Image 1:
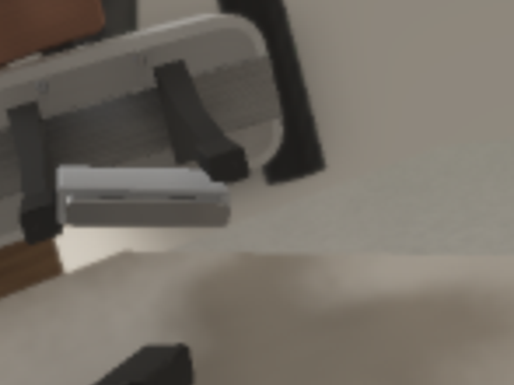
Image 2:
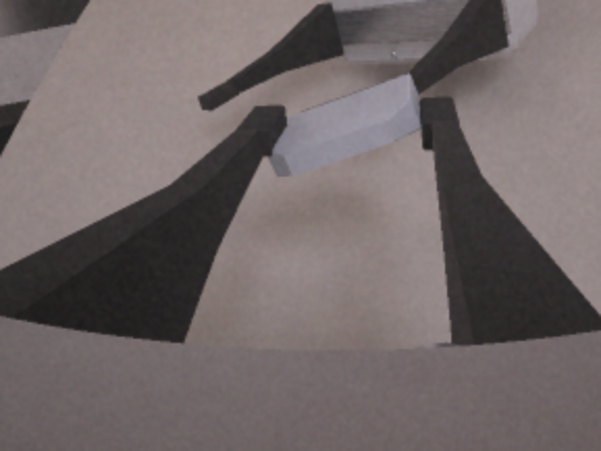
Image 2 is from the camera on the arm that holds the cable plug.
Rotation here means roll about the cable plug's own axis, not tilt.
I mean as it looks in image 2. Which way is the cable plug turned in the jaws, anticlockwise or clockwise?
Anticlockwise
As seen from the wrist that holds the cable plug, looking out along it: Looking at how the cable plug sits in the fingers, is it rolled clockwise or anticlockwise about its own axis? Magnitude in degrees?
17.3° anticlockwise
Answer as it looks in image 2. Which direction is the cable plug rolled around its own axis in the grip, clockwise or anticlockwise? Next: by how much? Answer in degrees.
17.3° anticlockwise
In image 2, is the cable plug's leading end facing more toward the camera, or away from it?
Away
